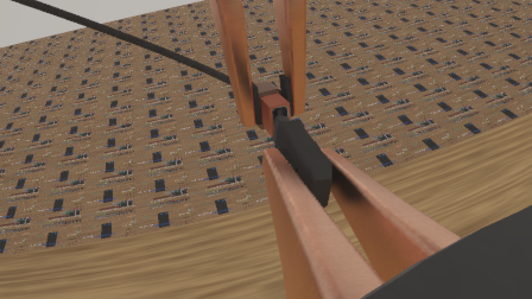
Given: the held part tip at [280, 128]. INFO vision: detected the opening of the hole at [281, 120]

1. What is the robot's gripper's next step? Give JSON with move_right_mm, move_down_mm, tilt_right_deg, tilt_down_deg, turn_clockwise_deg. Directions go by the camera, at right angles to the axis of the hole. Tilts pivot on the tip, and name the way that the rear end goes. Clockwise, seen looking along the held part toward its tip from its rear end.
{"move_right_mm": 1.2, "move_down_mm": -2.2, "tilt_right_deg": 7, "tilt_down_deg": 0, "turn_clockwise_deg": -13}
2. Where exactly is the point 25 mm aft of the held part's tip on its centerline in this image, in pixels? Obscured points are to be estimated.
[297, 155]
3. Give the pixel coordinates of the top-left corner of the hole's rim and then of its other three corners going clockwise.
[272, 109], [286, 105], [289, 131], [275, 134]
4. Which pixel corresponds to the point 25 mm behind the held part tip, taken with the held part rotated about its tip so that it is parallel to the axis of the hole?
[305, 154]
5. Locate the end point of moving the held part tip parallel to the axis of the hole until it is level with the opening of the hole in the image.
[277, 126]
